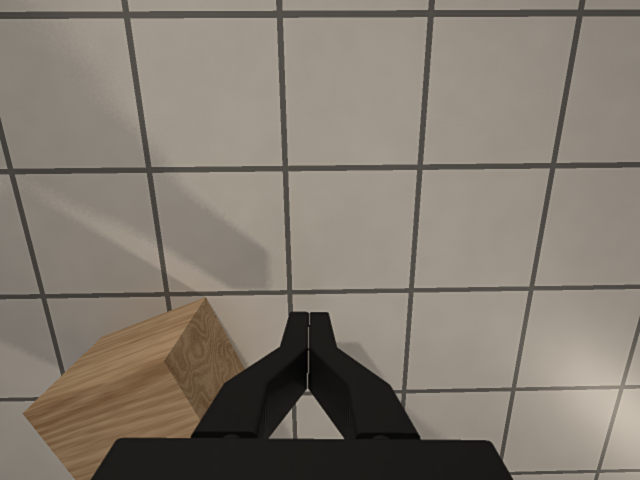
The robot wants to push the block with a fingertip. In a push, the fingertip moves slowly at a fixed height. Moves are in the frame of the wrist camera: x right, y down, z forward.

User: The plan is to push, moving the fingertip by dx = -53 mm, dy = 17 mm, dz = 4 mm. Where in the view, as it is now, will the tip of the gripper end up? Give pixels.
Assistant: (190, 367)

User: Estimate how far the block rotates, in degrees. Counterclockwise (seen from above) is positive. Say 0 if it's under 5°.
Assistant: 0
